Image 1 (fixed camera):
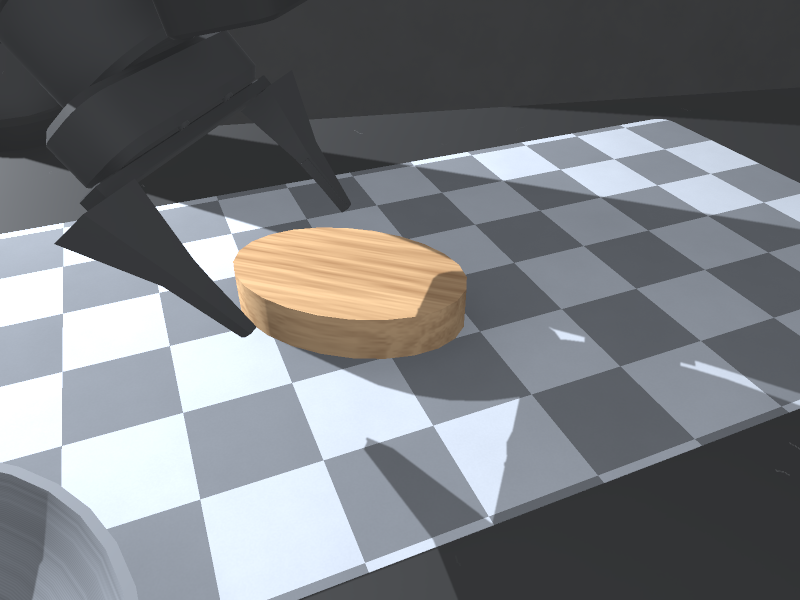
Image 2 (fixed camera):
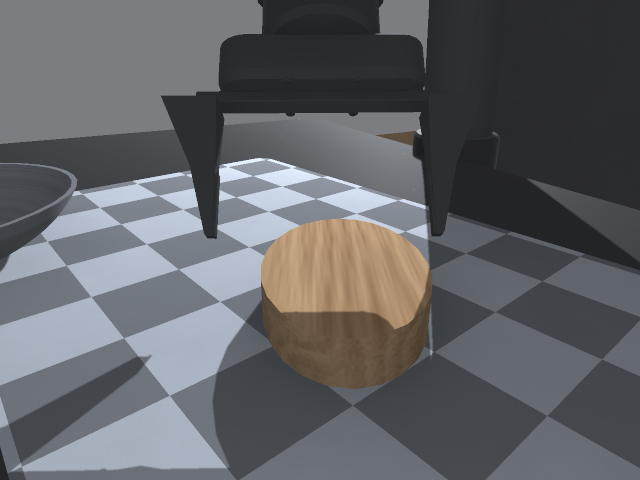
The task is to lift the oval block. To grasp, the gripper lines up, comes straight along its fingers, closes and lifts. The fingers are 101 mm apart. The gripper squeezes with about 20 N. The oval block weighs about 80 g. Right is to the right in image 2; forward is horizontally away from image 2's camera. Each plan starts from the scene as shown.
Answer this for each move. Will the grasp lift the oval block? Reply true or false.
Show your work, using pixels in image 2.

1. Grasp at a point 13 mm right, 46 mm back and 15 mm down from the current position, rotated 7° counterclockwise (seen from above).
Open fingertips: (227, 328) and (483, 307)
Their height above the table: 12 mm
Way in: clear.
The fingers overlap it by 14 mm from their tips.
Width at the pads: 67 mm
Once gripped, the pads press on it about 20° from head-on.
Weight: about 80 g
Center of mass: (344, 284)
The pads can hold that.
Answer: true

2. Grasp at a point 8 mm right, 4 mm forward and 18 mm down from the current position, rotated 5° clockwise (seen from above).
Open fingertips: (239, 264) and (445, 270)
Their height above the table: 8 mm
Way in: clear.
The fingers overlap it by 19 mm from their tips.
Width at the pads: 67 mm
Once gripped, the pads press on it about 15° from head-on.
Weight: about 80 g
Center of mass: (344, 284)
The pads can hold that.
Answer: true

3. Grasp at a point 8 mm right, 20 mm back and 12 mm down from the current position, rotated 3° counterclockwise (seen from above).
Open fingertips: (227, 283) and (457, 274)
Their height above the table: 15 mm
Way in: clear.
The fingers overlap it by 10 mm from their tips.
Width at the pads: 72 mm
Once gripped, the pads press on it head-on.
Weight: about 80 g
Center of mass: (344, 284)
The pads can hold that.
Answer: true

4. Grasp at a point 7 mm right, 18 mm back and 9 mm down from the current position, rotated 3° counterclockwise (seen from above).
Open fingertips: (225, 275) and (455, 267)
Their height above the table: 18 mm
Way in: clear.
The fingers overlap it by 6 mm from their tips.
Width at the pads: 72 mm
Once gripped, the pads press on it head-on.
Weight: about 80 g
Center of mass: (344, 284)
The pads can hold that.
Answer: true

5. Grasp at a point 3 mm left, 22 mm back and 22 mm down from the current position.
Open fingertips: (203, 303) and (432, 299)
Their height above the table: 5 mm
Way in: clear.
The fingers overlap it by 24 mm from their tips.
Width at the pads: 72 mm
Once gripped, the pads press on it head-on.
Weight: about 80 g
Center of mass: (344, 284)
The pads can hold that.
Answer: true
